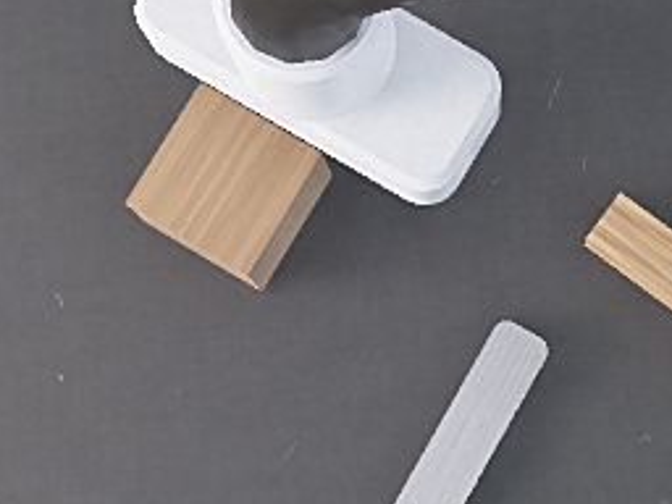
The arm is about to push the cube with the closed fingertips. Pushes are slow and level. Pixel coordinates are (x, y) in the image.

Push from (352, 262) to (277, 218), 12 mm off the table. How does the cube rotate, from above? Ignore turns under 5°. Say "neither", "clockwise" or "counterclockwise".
neither

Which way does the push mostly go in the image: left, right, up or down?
left
